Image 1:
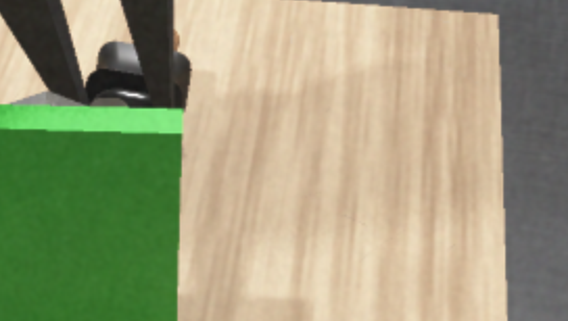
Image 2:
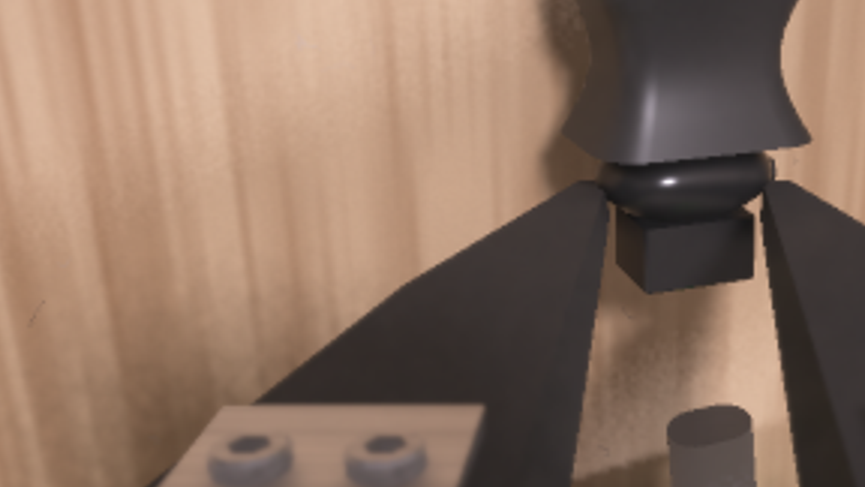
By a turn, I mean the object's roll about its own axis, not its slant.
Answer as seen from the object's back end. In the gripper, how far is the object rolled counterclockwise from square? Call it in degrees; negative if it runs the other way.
+22.0
